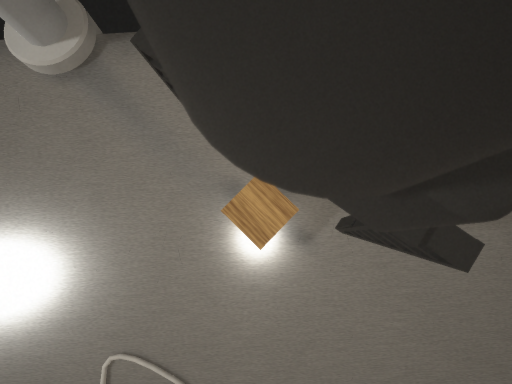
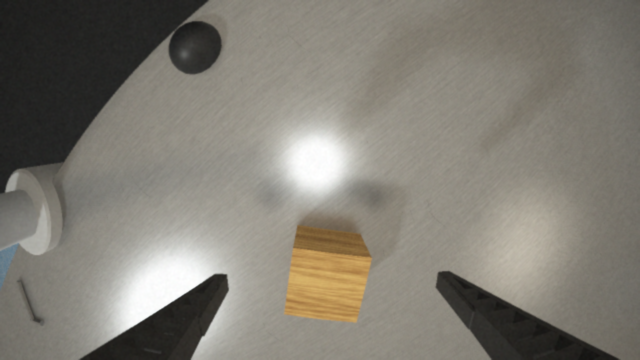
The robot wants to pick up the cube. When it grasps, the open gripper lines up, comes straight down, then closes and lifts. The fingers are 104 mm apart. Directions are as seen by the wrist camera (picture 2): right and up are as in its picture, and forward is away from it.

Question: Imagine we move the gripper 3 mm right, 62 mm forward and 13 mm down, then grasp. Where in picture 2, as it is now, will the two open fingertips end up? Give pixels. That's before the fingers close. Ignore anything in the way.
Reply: [259, 270] and [407, 268]

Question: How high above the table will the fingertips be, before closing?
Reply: 26 mm

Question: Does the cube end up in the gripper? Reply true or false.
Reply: true
